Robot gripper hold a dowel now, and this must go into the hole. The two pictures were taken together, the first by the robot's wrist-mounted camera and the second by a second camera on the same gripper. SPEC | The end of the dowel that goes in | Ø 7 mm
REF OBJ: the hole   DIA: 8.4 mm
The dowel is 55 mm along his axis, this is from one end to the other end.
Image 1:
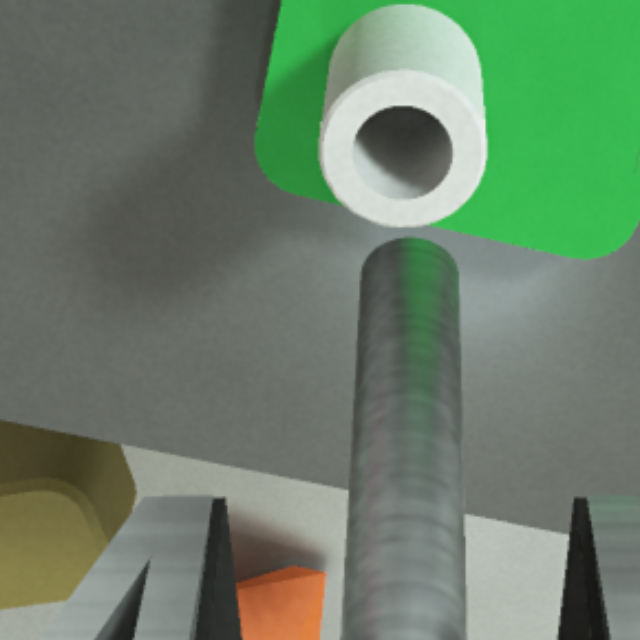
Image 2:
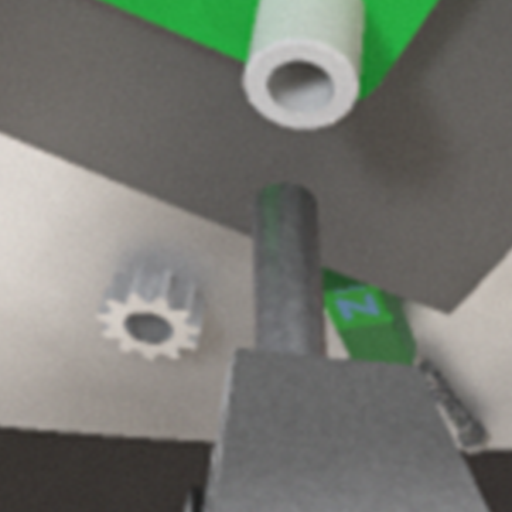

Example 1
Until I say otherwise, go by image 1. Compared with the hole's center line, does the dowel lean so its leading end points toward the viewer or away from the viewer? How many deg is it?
toward, 8 degrees
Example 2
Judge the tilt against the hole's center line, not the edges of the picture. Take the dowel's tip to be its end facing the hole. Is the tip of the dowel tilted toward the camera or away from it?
toward
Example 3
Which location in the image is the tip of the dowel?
(409, 278)
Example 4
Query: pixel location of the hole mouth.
(402, 153)
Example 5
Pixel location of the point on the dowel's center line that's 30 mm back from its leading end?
(404, 599)
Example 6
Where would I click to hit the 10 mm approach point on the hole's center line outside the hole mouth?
(400, 207)
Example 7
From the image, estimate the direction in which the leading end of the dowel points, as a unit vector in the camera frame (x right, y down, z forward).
[0.01, -0.71, 0.70]
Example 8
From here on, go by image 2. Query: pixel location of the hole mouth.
(300, 87)
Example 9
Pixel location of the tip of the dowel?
(284, 205)
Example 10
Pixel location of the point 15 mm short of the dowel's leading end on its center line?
(289, 316)
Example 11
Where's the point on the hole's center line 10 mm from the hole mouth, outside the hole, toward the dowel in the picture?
(292, 141)
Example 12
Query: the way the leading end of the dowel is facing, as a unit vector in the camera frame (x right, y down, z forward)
[0.01, -0.64, 0.77]
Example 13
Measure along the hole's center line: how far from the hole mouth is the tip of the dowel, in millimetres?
21.1 mm
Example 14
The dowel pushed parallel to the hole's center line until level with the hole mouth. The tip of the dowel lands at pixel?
(302, 82)
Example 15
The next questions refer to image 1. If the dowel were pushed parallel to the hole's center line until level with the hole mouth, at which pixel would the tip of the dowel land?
(412, 153)
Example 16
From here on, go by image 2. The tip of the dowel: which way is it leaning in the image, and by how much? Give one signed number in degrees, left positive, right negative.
8°
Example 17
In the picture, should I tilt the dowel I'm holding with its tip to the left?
No
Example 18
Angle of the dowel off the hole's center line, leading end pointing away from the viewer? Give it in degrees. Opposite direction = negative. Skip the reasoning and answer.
-1
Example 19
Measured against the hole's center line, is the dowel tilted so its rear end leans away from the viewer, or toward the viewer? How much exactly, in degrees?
away, 1 degree
